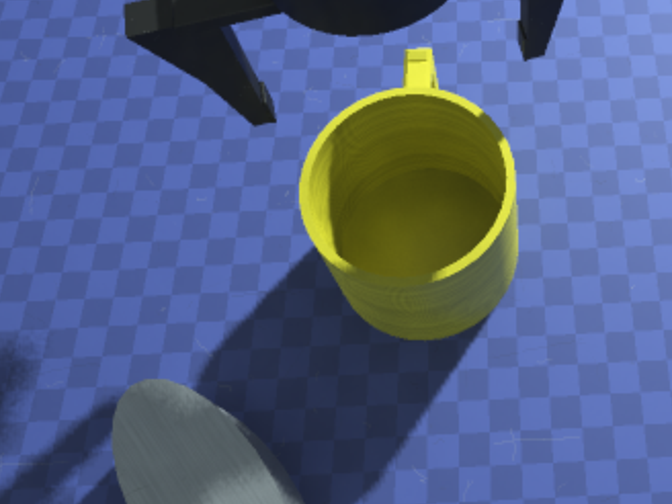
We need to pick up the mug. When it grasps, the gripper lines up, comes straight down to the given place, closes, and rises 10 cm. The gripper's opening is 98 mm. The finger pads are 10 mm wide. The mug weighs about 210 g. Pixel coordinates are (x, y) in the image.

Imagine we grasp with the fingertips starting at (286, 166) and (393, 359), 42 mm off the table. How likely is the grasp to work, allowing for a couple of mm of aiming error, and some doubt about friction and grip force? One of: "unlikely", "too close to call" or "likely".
unlikely
